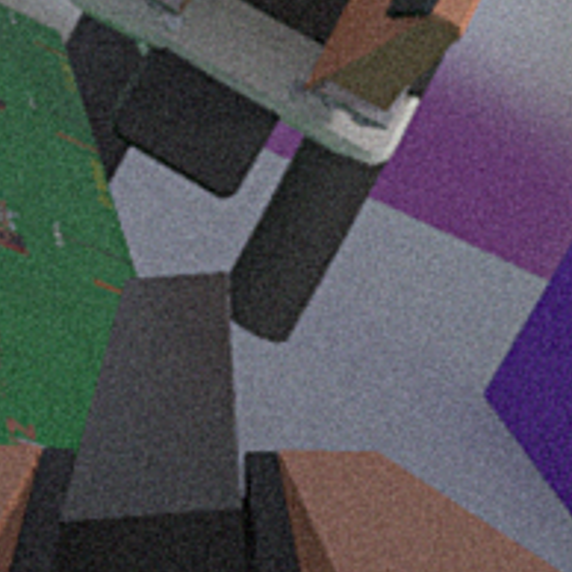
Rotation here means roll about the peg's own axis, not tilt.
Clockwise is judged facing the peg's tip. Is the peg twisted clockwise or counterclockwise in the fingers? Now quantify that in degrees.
6° clockwise

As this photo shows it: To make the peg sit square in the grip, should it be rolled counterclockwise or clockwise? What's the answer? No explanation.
clockwise
